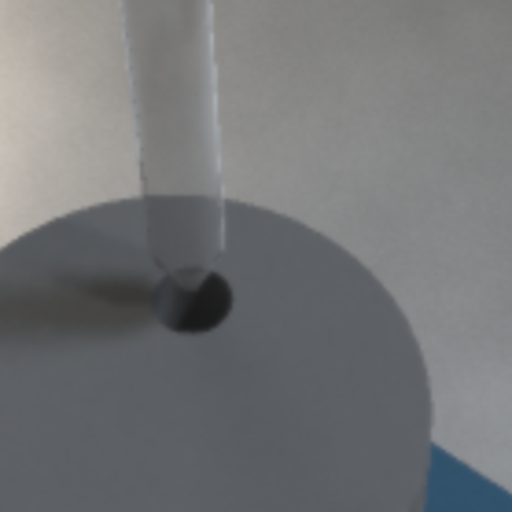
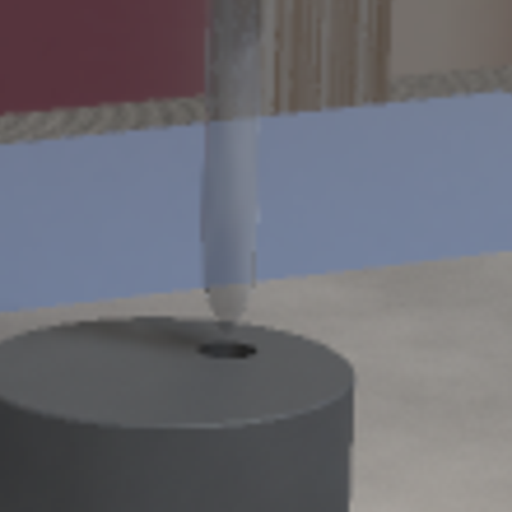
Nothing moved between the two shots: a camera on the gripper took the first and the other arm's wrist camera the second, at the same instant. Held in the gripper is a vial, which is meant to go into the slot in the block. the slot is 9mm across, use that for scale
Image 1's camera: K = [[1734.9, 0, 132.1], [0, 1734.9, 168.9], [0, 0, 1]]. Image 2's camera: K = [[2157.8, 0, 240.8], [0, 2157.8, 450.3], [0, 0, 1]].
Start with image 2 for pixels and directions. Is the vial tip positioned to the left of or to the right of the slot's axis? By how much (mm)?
0 mm

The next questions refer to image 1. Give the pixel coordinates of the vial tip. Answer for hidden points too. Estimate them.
(190, 284)

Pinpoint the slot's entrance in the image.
(191, 300)

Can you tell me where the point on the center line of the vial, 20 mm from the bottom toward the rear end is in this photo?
(179, 165)

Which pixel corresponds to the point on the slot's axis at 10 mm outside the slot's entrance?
(186, 244)

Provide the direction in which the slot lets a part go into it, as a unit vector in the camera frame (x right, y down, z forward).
[0.08, 0.64, 0.77]

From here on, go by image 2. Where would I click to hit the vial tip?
(227, 330)

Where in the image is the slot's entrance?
(227, 350)

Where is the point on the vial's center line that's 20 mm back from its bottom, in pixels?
(230, 198)

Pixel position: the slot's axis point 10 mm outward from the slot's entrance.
(228, 285)

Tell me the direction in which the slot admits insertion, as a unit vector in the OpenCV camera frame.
[-0.02, 0.95, 0.32]

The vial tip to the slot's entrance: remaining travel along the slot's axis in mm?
3 mm

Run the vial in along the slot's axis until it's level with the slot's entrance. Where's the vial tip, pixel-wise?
(227, 350)

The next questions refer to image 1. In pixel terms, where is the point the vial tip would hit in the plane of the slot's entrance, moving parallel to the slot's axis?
(191, 301)
